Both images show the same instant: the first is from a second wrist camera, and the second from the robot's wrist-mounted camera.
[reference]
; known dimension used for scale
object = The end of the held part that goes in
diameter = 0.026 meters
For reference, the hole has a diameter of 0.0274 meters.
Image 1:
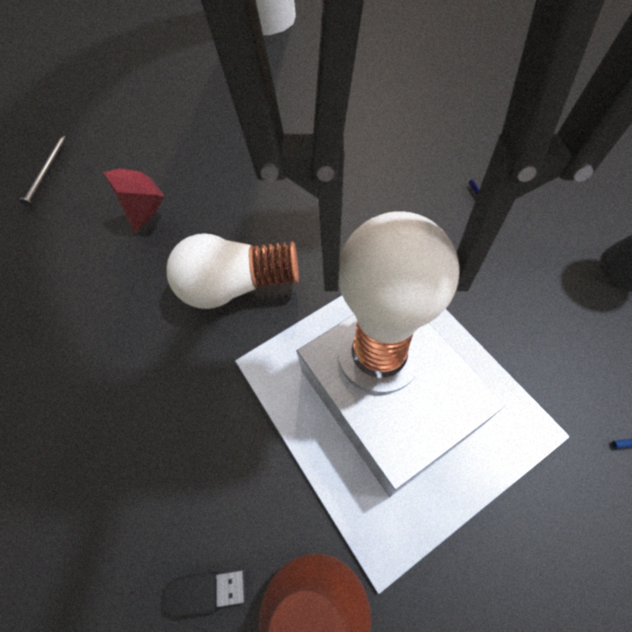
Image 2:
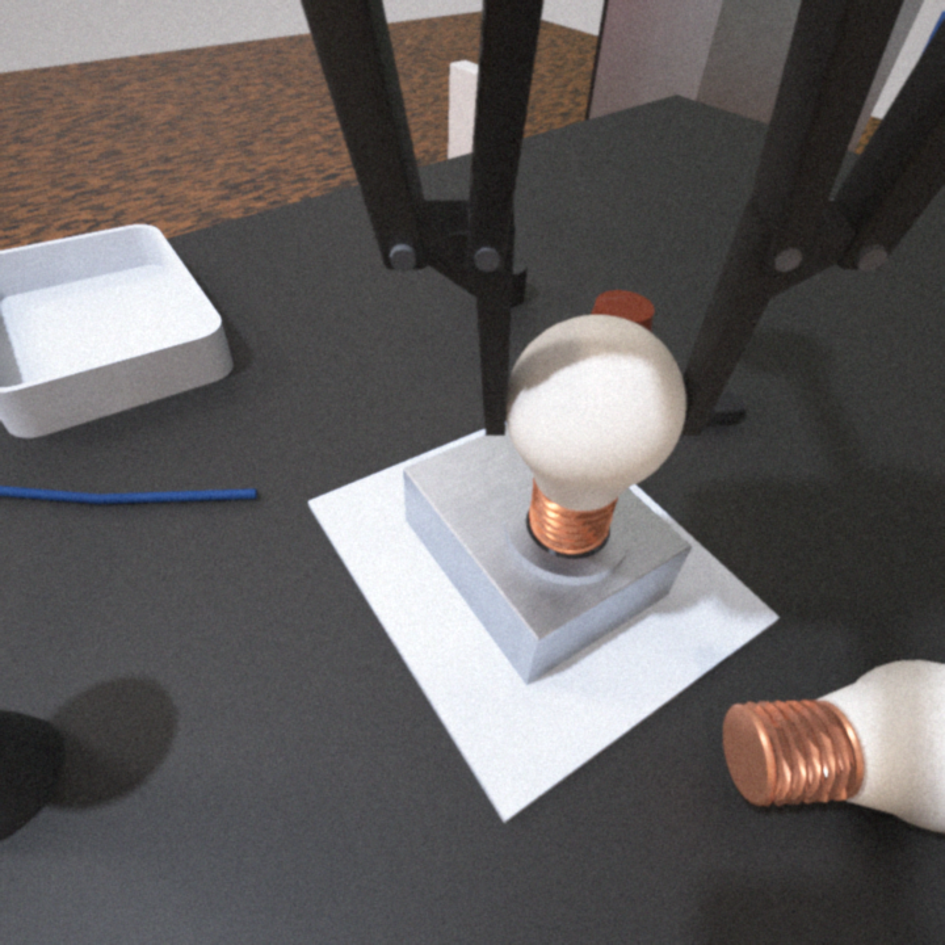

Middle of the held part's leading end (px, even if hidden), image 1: (380, 349)
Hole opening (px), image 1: (379, 350)
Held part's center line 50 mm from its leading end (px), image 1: (395, 280)
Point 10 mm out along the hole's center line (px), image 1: (381, 342)
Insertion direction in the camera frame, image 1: [0.06, 0.48, 0.87]
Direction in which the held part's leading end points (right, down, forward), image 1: [0.00, 0.59, 0.81]
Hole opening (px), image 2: (568, 524)
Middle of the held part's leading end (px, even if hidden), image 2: (568, 520)
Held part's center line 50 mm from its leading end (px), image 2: (590, 416)
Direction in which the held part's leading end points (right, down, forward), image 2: [0.00, 0.59, 0.81]
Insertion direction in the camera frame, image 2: [-0.06, 0.69, 0.73]
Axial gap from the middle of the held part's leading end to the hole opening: 2 mm
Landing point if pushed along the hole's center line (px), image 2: (567, 524)
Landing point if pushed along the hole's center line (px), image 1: (380, 351)
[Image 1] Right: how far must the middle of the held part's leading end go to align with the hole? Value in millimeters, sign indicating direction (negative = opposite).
0
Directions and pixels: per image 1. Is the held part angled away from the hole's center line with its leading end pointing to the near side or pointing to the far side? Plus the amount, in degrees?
Near side, 7.8°
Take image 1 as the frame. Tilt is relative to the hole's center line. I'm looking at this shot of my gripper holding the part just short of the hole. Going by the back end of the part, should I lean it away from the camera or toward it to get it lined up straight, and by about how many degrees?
Toward the camera, 7.8°
